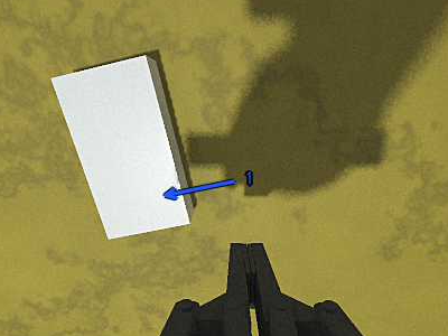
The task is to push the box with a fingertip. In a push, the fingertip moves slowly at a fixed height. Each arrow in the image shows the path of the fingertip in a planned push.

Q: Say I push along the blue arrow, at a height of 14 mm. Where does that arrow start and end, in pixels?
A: From (233, 181) to (165, 195)

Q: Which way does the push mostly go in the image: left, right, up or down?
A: left

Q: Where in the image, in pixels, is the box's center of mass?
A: (131, 152)

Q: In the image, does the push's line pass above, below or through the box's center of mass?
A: Below it

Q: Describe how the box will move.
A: It slides, and turns clockwise by about 20° (seen from above).
